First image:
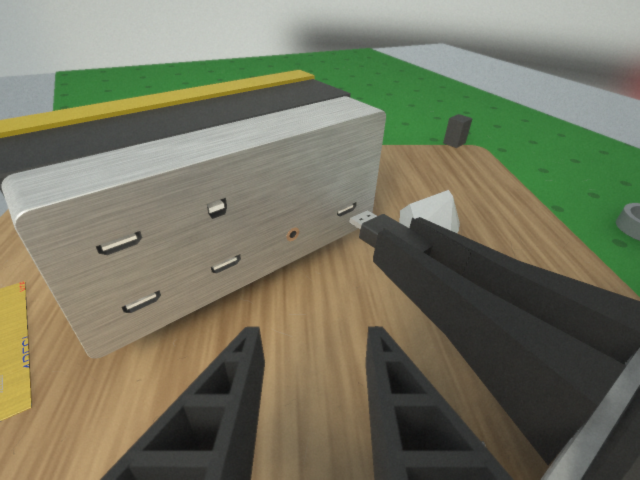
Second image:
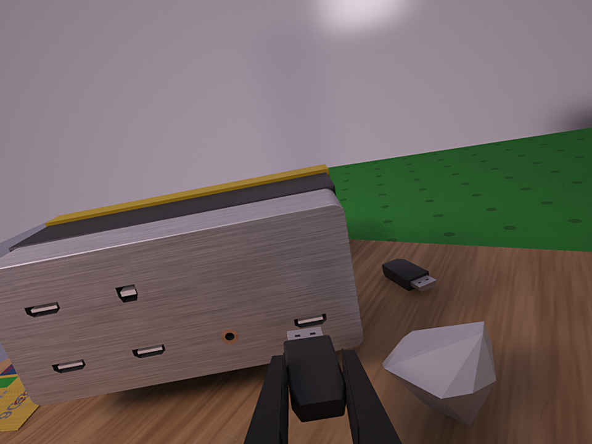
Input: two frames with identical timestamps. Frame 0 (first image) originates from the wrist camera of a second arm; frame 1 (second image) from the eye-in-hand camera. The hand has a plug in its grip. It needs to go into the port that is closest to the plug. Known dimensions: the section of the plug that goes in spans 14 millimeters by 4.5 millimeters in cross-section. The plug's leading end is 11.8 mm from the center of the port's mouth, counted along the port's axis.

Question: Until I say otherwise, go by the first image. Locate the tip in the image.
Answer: [358, 217]
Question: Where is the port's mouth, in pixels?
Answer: [346, 209]
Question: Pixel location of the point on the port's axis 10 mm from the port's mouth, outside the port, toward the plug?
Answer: [359, 218]
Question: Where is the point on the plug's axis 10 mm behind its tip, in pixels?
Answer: [372, 226]
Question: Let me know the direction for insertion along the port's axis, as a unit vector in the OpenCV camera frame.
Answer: [-0.64, -0.49, 0.59]
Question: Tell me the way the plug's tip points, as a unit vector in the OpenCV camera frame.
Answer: [-0.70, -0.48, 0.54]
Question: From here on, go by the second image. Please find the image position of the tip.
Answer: [304, 333]
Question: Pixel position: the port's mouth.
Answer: [310, 321]
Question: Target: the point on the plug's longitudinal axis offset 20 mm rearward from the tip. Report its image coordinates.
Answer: [311, 365]
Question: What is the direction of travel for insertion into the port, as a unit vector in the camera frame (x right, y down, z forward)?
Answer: [-0.05, -0.32, 0.95]
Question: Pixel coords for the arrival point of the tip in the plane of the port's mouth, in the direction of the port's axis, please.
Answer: [302, 317]
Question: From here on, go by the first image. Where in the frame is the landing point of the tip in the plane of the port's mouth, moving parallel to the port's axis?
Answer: [342, 207]
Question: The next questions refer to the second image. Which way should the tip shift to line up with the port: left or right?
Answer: right
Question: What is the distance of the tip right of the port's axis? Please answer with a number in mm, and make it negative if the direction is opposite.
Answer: -3.5
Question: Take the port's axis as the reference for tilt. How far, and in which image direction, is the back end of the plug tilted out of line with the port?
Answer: 4.1° to the right
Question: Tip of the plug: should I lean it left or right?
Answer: Right.
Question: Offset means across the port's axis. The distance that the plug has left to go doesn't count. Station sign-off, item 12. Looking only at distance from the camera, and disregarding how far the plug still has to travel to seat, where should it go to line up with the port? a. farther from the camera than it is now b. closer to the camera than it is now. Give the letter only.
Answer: a
